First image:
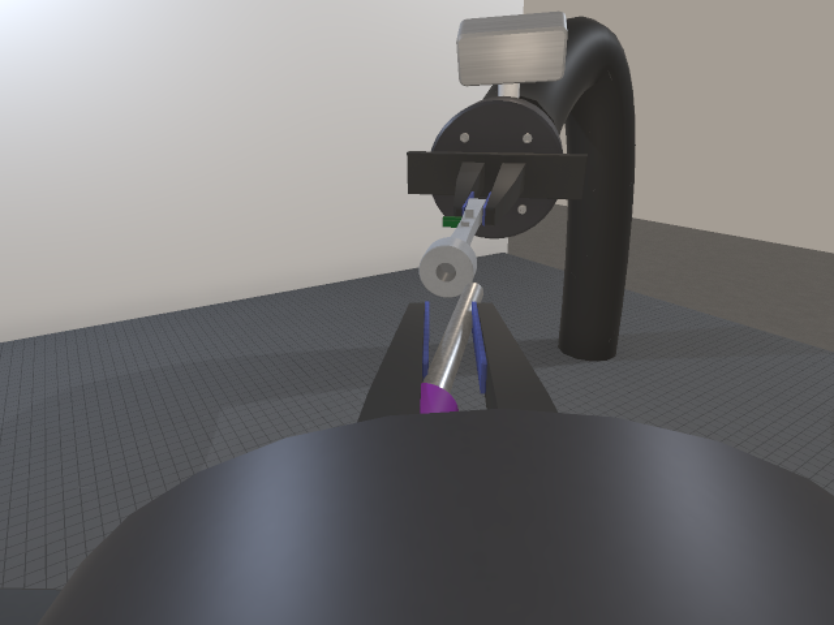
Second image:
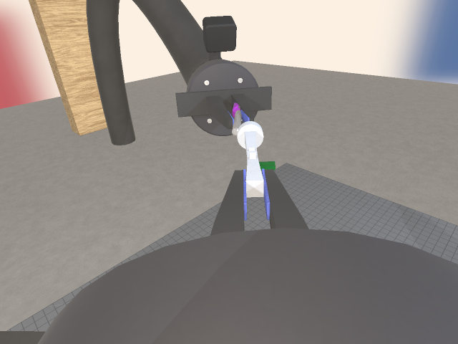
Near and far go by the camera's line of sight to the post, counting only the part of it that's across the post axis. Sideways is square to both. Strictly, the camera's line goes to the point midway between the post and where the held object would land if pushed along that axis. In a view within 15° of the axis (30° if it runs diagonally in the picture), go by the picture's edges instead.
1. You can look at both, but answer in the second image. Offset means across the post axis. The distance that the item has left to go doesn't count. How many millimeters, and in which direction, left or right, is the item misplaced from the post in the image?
9.5 mm, right
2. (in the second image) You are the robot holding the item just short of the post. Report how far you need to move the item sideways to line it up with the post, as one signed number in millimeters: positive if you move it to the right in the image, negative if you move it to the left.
-9.5 mm
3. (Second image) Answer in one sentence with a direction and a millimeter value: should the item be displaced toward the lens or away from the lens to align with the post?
It should be displaced 2.5 mm away from the lens.
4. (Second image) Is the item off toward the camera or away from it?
toward
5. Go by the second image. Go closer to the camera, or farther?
Farther.
